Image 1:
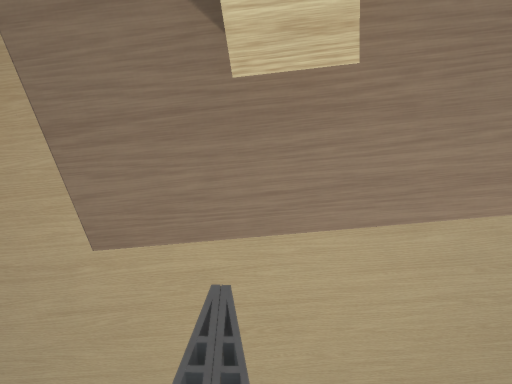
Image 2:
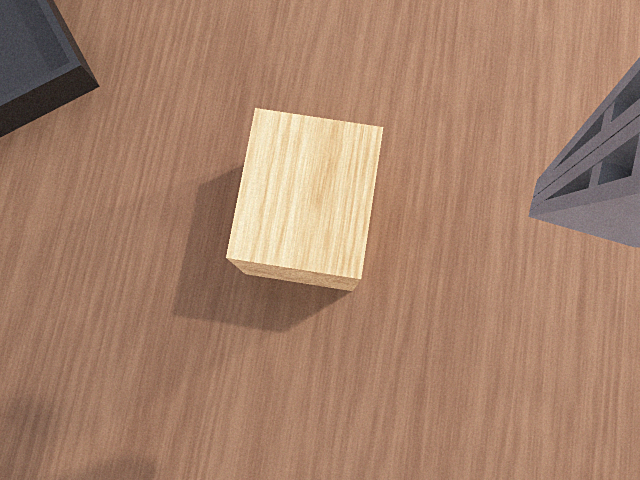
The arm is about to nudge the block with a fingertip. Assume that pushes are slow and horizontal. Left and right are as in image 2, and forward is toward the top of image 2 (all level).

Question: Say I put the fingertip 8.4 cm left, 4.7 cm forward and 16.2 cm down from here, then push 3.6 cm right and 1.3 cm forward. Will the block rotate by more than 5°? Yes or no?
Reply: Yes

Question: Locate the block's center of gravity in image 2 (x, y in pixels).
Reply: (308, 207)
